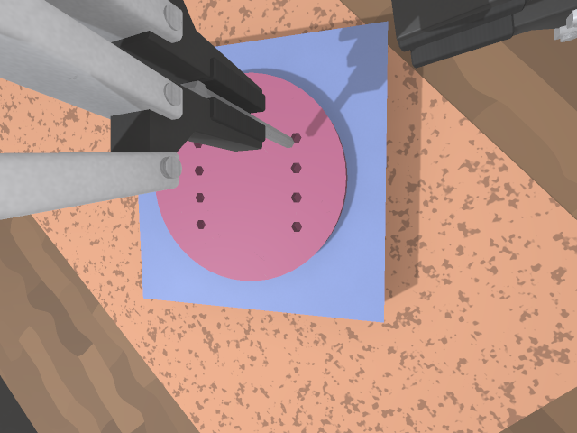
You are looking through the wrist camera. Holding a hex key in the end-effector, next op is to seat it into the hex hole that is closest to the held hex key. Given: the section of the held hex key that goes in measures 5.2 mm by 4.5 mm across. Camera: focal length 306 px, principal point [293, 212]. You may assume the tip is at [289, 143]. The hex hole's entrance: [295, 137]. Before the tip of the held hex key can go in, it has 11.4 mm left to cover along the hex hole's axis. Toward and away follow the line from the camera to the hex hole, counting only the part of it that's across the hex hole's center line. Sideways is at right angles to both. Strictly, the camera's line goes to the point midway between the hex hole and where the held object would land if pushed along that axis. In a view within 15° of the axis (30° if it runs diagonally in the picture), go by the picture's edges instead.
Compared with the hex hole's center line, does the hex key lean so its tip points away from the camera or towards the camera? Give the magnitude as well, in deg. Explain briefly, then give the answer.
If it were straight, the hex key would be seen about 18° from end-on
It's seen about 26° from end-on
Its back end leans 26 - 18 = 8° away from the camera, so its tip points towards the camera
Final answer: towards, 8°

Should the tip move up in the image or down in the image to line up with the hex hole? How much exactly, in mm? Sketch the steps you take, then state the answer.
Tip at [289, 143], hex hole at [295, 137]
Gap along the axis ≈ 11.4 mm
Pushed straight in, it lands at [295, 146]
Its miss has a component of 7.3 px down in the image
Scale that way ≈ 2.05 px/mm
Offset = 7.3 / 2.05 = 3.6 mm
Final answer: up, 3.6 mm

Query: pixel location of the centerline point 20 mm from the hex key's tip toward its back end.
[269, 132]

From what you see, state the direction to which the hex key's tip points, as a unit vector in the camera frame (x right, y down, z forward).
[0.38, 0.00, 0.92]
